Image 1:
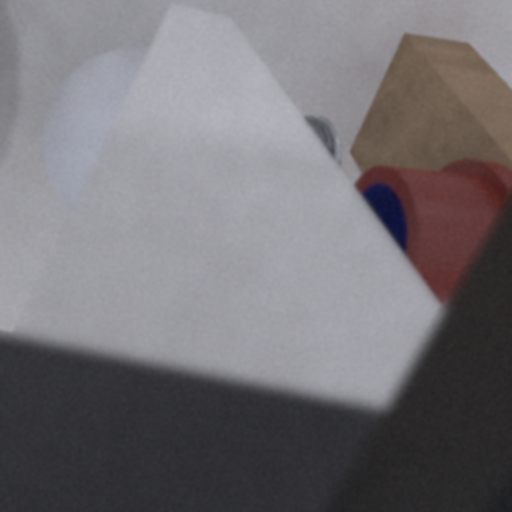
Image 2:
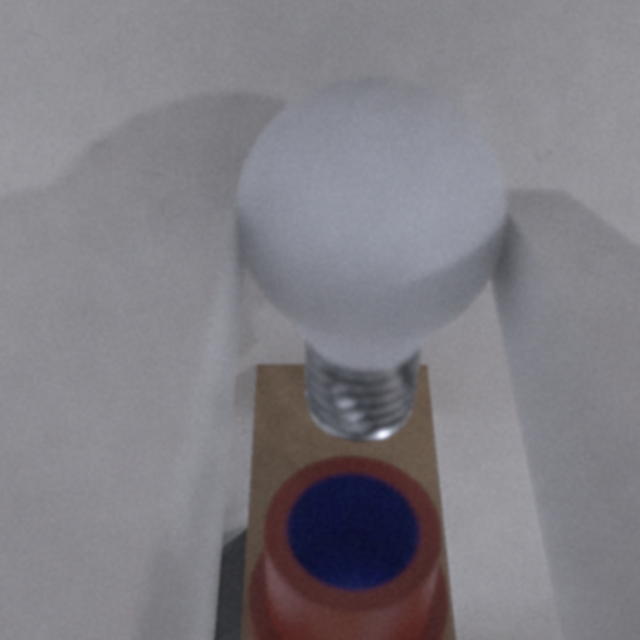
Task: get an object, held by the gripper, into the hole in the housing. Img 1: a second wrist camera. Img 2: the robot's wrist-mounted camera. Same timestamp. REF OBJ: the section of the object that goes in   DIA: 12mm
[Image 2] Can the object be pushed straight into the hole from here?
Not yet. Shift the object 14.1 mm toward the viewer. Then push it straight in.
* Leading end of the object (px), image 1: (320, 160)
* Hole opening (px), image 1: (376, 235)
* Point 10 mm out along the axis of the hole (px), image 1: (306, 230)
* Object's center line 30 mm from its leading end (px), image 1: (110, 138)
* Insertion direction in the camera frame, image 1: [0.94, 0.11, 0.33]
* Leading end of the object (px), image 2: (359, 400)
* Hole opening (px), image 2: (352, 529)
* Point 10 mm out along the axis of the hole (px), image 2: (356, 471)
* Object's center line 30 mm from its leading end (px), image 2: (372, 182)
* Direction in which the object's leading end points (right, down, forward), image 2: [0.00, 0.72, 0.70]
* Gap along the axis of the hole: 2.9 mm
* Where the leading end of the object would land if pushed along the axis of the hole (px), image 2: (358, 417)
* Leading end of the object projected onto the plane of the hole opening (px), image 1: (339, 161)
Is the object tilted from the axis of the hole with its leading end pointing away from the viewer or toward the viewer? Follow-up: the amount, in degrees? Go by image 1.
0 degrees
